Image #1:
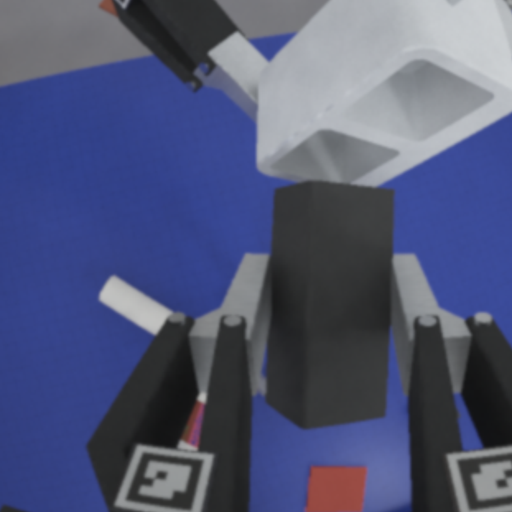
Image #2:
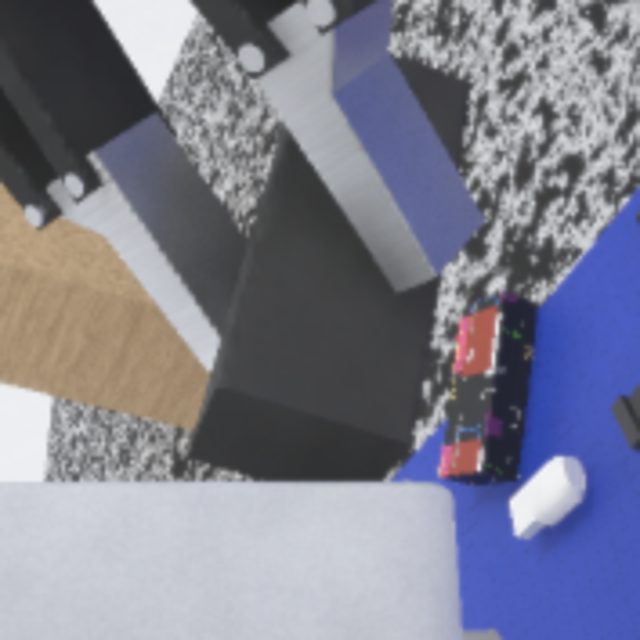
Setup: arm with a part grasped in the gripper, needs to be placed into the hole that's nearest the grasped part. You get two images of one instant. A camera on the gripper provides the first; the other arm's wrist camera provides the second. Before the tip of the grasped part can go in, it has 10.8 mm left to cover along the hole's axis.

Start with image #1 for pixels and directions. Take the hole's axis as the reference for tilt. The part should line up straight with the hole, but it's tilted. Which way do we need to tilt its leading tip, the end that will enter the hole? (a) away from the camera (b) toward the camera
a

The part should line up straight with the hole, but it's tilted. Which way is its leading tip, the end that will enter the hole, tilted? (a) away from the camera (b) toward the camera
b

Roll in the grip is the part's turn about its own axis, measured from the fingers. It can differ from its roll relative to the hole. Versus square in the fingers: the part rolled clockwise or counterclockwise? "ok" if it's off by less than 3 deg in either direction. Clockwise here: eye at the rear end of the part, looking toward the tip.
Clockwise

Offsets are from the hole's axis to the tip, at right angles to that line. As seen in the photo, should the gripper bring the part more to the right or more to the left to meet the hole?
It should bring it more to the right.

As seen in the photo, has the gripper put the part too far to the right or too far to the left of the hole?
It has put it too far to the left.

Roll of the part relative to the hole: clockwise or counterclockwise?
Counterclockwise

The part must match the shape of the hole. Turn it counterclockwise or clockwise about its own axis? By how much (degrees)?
Clockwise, 7 deg

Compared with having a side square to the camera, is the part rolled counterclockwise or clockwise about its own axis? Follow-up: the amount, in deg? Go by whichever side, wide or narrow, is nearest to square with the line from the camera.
Clockwise, 29 deg

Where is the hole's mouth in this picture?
(334, 160)

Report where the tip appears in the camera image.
(332, 189)

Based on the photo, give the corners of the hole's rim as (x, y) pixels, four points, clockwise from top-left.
(267, 168), (322, 126), (404, 152), (344, 186)

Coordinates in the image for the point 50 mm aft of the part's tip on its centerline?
(326, 335)

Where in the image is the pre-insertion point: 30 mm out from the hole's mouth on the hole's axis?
(339, 242)

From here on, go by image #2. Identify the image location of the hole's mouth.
(289, 518)

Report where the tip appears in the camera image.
(292, 452)

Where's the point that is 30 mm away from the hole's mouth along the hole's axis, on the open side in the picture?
(282, 347)

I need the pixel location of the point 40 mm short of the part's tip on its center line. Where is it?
(339, 254)

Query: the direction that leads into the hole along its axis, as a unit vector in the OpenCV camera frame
[0.00, 0.94, -0.35]

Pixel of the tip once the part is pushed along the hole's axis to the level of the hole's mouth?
(295, 516)

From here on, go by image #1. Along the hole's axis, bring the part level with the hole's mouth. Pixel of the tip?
(330, 160)

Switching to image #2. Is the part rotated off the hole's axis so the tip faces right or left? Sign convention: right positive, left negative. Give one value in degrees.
-15

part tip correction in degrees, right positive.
15
